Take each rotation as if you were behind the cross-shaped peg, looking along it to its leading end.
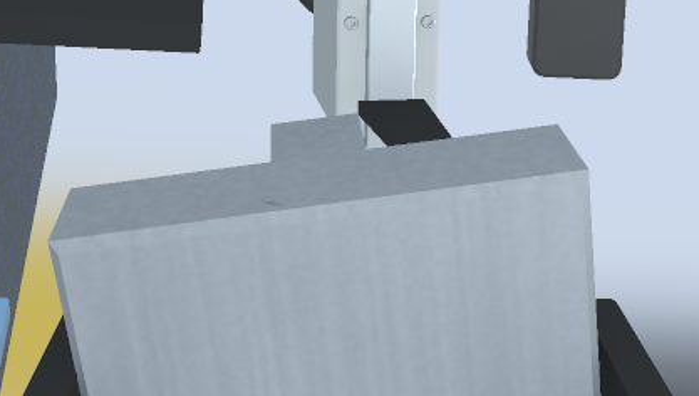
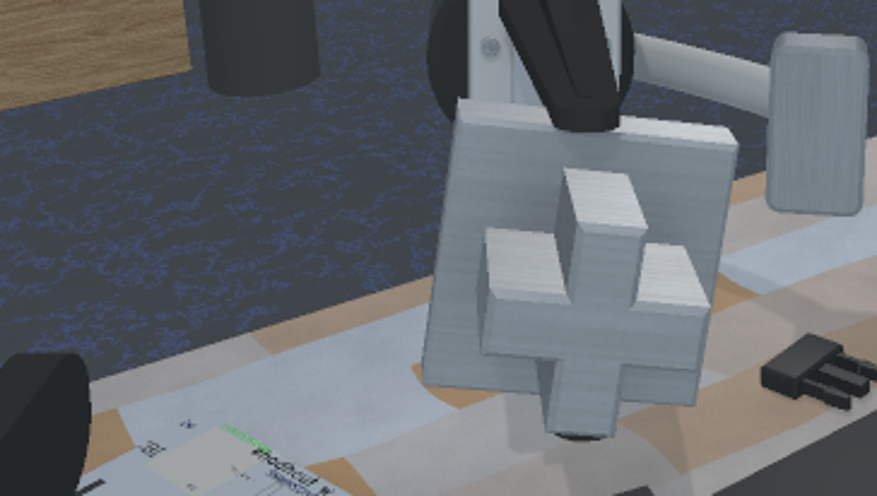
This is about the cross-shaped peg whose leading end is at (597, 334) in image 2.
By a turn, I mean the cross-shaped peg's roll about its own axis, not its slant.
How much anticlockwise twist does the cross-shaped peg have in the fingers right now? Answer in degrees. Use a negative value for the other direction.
8
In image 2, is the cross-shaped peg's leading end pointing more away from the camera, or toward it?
toward
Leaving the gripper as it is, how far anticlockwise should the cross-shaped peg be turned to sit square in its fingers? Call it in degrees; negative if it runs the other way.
-8
